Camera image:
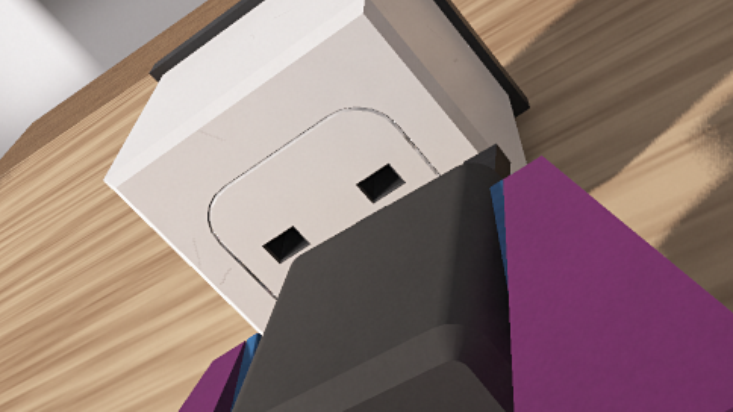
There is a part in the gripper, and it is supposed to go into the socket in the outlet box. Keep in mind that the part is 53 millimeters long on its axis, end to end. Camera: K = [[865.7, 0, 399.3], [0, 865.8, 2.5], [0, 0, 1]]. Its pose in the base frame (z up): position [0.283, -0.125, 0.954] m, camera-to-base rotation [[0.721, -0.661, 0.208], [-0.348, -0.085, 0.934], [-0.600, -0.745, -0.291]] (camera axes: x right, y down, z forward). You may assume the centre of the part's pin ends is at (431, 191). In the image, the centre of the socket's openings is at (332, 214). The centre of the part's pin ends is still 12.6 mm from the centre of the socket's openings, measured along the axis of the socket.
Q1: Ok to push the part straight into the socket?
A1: Not yet. Swing the part's back end 8 deg right, pivoting on its tip. Move the part 16.9 mm left and 13.8 mm to the far side. Then push it straight in.

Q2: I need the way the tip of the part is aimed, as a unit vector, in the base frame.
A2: [0.52, 0.85, -0.09]

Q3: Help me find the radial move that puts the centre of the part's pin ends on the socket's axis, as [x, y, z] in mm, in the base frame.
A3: [-19.7, 9.3, -0.2]
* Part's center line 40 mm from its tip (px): (398, 373)
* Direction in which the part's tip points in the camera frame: [0.14, -0.35, 0.93]
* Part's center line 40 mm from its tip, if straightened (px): (445, 378)
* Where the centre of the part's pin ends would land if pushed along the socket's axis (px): (428, 151)
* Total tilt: 8 deg
